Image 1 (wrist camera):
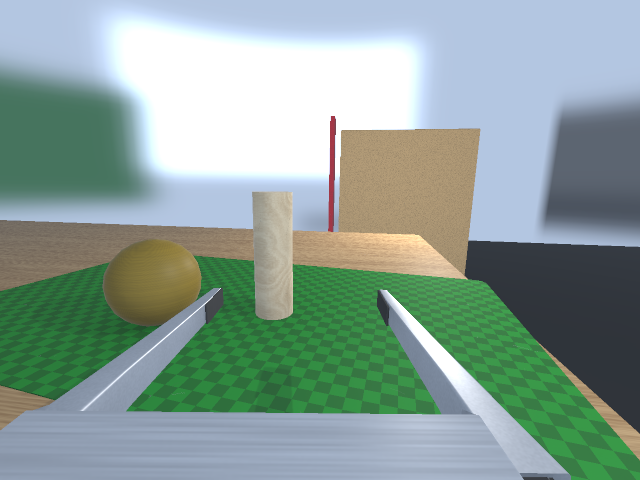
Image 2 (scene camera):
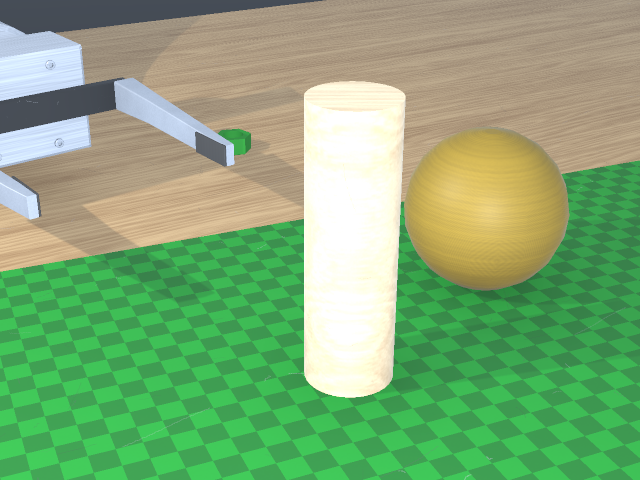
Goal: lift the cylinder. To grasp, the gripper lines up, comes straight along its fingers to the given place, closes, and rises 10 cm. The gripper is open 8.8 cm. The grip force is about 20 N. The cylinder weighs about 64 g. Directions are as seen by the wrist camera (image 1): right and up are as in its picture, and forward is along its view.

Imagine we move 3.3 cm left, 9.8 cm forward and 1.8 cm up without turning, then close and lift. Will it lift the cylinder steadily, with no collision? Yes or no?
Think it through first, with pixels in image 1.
Open fingertips: [222, 255] and [319, 257]
Their height above the table: 5.5 cm
Way in: clear.
The fingers overlap it by 1.4 cm from their tips.
Width at the pads: 3.3 cm
Once gripped, the pads press on it about 15° from head-on.
Weight: about 64 g
Center of mass: [273, 254]
The pads can hold that.
Answer: Yes
